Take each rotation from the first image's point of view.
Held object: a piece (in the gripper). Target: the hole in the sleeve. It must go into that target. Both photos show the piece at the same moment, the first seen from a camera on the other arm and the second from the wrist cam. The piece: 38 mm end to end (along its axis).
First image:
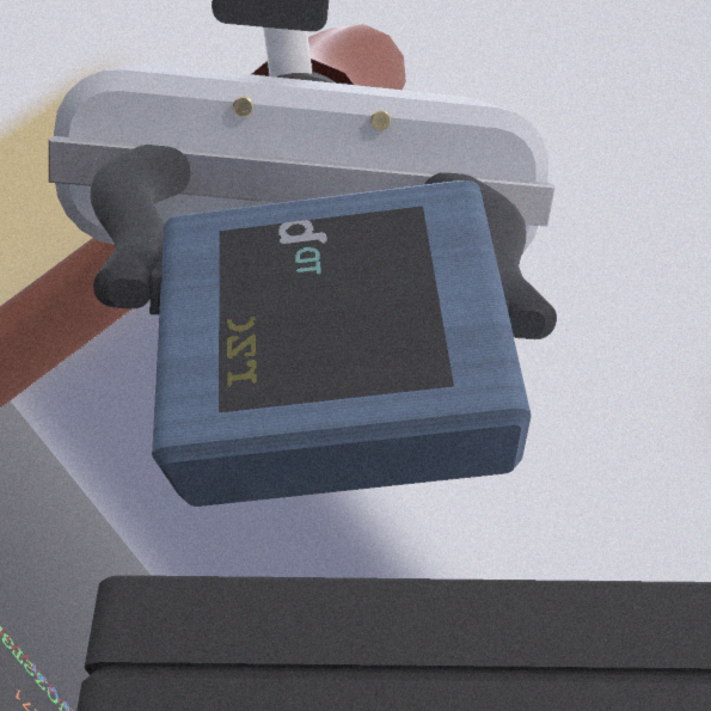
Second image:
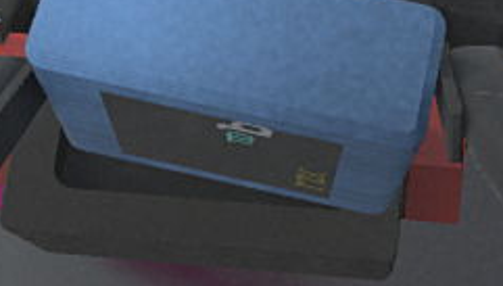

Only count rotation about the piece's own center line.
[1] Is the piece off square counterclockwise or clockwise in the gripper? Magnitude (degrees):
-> 13° counterclockwise
